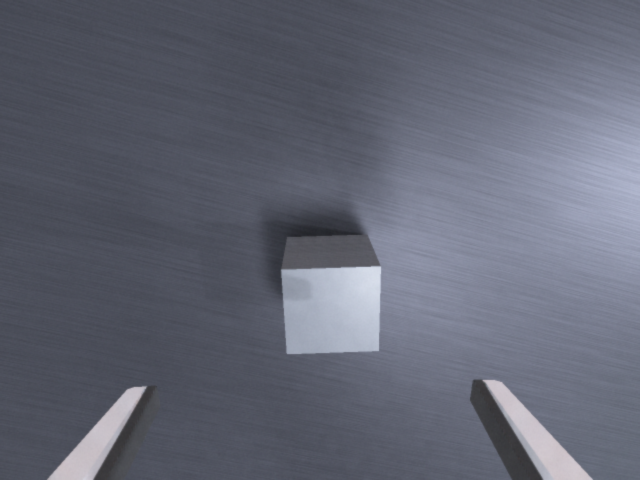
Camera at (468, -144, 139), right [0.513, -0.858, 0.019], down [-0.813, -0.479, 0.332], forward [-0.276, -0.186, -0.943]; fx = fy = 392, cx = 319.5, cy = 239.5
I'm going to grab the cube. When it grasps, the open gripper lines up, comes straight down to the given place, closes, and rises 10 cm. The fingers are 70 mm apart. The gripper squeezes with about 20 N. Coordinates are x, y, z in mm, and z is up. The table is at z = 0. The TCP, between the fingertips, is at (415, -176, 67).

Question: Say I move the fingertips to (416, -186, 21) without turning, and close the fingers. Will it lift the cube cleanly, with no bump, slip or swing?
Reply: Yes.
